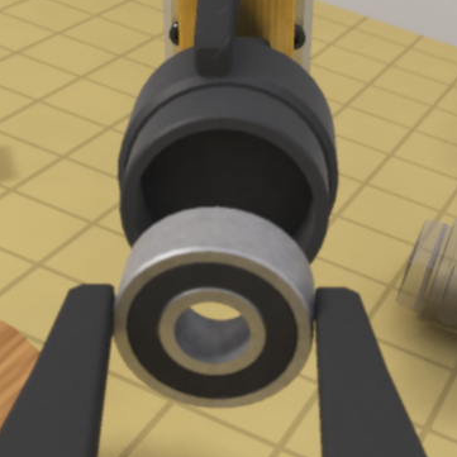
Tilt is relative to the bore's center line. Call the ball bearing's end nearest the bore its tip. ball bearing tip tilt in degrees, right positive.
2

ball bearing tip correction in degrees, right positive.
-2

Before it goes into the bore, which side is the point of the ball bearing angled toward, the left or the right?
It's angled toward the right.

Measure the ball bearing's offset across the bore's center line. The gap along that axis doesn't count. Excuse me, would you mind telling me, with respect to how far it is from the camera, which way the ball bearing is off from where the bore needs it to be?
Too far from the camera

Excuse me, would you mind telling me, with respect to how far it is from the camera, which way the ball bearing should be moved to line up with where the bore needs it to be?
Nearer the camera

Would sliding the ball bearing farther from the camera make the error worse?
Yes

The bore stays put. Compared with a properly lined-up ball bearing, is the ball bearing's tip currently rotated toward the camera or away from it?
The tip is rotated 5° toward the camera.
